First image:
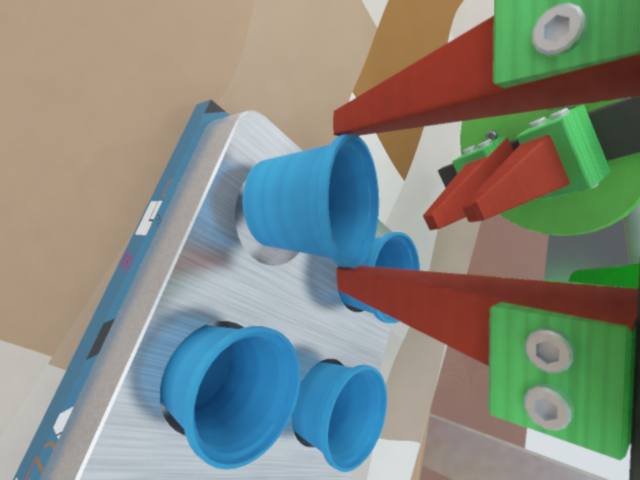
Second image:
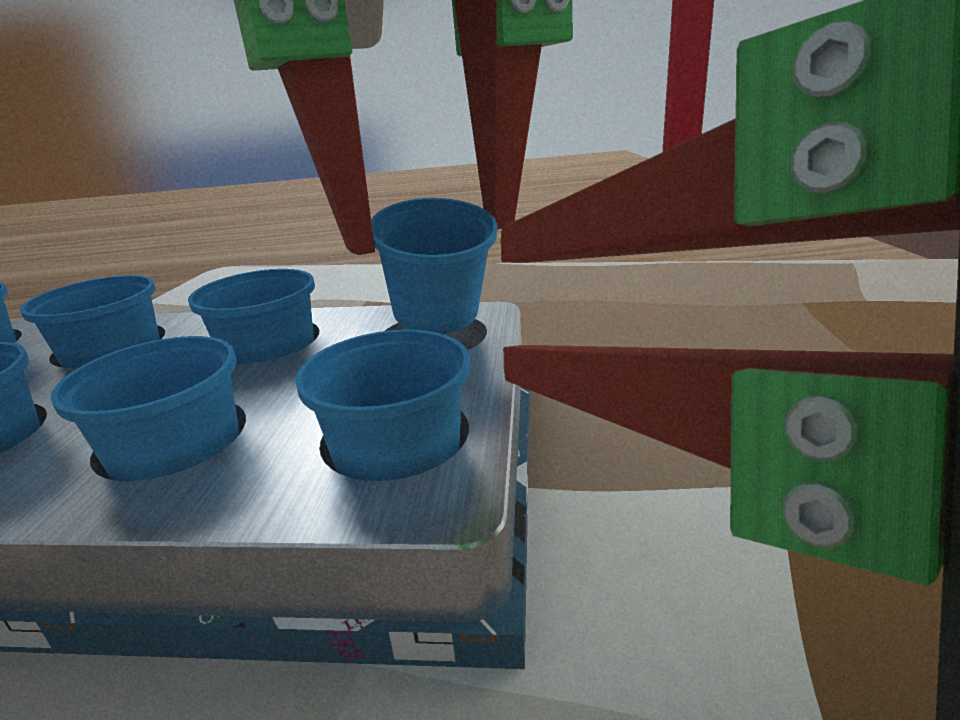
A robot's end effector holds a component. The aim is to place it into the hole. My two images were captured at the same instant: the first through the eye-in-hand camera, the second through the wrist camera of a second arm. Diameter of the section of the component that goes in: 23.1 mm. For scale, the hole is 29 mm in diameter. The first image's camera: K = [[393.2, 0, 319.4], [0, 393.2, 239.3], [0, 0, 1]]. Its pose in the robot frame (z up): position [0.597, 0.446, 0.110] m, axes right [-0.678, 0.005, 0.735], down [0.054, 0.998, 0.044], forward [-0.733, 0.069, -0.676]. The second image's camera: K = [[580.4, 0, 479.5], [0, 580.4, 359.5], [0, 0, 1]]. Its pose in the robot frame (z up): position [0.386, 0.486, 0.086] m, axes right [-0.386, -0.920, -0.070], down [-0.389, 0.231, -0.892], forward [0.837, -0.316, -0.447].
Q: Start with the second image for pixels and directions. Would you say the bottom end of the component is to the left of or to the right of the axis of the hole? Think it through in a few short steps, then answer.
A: Leading end at (435, 309), hole at (432, 334)
Gap along the axis ≈ 4.5 mm
Pushed straight in, it lands at (437, 324)
Its miss has a component of 5.7 px to the right
Scale that way ≈ 3.71 px/mm
Offset = 5.7 / 3.71 = 1.5 mm
Answer: right
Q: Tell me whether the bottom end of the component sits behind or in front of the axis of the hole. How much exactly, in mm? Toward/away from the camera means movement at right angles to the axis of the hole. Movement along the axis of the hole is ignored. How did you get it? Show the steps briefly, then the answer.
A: The second image: leading end at (435, 309), hole at (432, 334)
The first image: leading end at (270, 203), hole at (276, 215)
Let g be the gap along the axis, d the offset away from the second image's camera, and s the offset to the right in the second image
s ≈ 1.5 mm
In the second image it looks 6.8 mm out along the axis: 0.92 g + 0.4 d = 6.8
In the first image it looks -1.7 mm out along the axis: 0.66 g - 0.73 d + 0.2 s = -1.7
Solving: g = 4.5 mm, d = 6.8 mm
Answer: 6.8 mm behind
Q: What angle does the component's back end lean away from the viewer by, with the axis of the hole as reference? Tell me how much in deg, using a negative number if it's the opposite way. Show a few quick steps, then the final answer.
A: If it were straight, the component would be seen about 69° from end-on
It's seen about 55° from end-on
Its back end leans 69 - 55 = 14° toward the viewer, so its leading end points away from the viewer
Answer: -14
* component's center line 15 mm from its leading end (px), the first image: (319, 202)
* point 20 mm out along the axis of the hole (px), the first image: (329, 215)
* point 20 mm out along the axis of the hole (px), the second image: (424, 261)
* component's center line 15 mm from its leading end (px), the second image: (434, 260)
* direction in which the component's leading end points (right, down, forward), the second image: [-0.03, 0.77, 0.64]
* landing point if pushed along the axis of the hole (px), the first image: (260, 203)
